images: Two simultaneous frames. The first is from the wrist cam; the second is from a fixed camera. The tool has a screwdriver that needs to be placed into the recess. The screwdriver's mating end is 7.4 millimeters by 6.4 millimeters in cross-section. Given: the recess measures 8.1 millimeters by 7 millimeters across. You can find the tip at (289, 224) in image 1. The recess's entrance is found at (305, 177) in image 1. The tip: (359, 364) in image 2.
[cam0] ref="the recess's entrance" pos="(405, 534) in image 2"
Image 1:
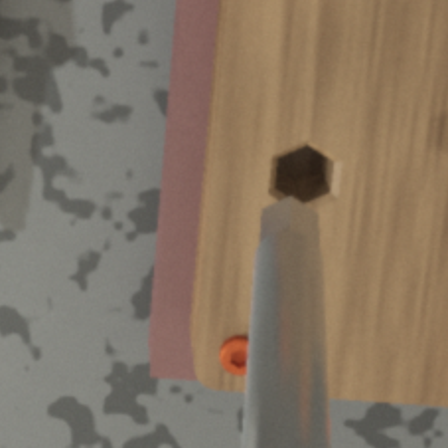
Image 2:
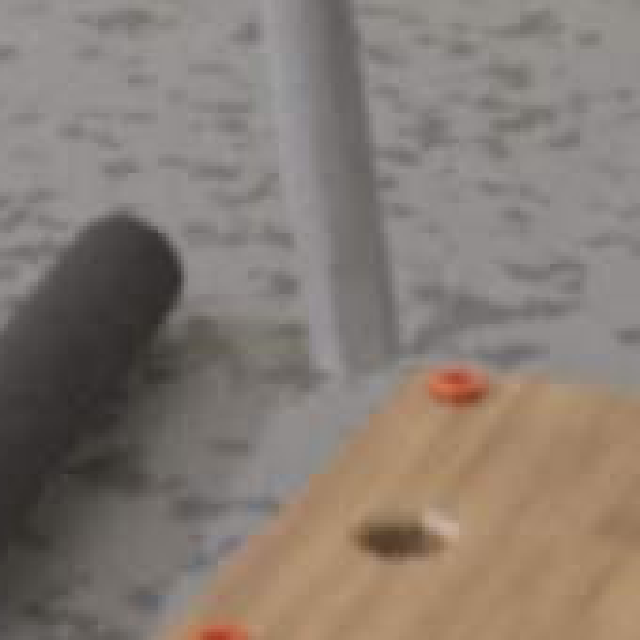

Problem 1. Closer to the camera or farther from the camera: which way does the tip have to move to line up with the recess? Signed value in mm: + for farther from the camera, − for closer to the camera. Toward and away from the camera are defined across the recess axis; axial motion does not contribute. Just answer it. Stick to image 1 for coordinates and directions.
+1.6
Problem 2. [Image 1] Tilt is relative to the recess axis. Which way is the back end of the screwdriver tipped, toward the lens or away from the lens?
Toward the lens
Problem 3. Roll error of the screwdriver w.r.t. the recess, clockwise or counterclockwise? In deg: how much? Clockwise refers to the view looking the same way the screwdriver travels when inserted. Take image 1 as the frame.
Counterclockwise, 2°
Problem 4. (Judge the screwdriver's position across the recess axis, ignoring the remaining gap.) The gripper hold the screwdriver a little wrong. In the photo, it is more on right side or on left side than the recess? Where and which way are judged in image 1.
Left side
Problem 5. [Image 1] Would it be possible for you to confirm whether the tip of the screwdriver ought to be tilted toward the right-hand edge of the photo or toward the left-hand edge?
It ought to be tilted toward the left-hand edge.
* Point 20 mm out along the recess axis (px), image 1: (330, 247)
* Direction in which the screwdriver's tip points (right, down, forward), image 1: [0.17, -0.23, 0.96]
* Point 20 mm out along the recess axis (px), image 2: (402, 314)
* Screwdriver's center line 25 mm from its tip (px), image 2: (316, 72)
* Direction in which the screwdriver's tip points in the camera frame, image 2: [0.09, 0.92, 0.39]
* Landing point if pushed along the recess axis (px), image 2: (362, 527)
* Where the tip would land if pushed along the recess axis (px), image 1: (273, 174)
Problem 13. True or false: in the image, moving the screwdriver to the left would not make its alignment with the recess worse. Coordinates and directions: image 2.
False
